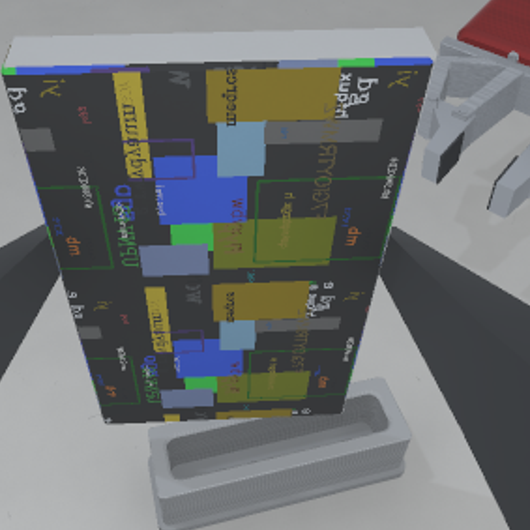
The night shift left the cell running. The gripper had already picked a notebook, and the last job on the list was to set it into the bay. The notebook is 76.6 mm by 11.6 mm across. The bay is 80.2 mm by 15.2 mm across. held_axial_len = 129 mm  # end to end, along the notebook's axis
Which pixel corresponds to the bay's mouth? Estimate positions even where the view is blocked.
(279, 432)
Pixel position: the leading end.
(223, 404)
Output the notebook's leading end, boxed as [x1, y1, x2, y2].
[105, 386, 340, 423]
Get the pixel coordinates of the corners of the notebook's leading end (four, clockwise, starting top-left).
(107, 396), (336, 386), (340, 413), (105, 423)
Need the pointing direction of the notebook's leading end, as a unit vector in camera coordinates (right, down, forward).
[0.00, 0.69, 0.72]
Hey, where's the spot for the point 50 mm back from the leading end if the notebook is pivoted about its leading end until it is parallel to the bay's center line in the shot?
(221, 307)
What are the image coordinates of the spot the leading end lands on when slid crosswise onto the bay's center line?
(283, 395)
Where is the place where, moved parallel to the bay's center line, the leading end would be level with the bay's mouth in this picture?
(224, 441)
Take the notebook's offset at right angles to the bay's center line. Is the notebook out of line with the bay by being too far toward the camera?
Yes
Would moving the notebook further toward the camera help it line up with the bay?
No
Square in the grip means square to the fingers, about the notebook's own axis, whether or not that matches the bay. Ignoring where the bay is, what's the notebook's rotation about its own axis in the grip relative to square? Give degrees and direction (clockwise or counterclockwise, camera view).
3° counterclockwise
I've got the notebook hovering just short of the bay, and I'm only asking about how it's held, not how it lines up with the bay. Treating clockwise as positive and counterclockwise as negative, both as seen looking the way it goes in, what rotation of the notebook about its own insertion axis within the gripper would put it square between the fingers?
3°
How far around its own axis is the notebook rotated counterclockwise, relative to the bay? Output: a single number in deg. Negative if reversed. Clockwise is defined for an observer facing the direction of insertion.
-11
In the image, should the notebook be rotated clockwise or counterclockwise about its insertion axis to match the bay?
counterclockwise
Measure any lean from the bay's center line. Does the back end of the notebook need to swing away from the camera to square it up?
Yes
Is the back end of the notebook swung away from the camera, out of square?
No
